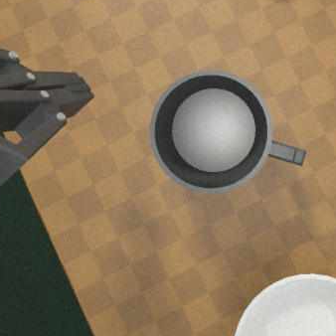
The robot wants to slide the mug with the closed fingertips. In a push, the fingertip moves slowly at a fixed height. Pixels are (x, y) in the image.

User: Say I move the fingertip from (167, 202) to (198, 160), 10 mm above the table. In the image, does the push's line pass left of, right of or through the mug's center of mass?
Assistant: Through it

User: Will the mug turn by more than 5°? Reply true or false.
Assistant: false
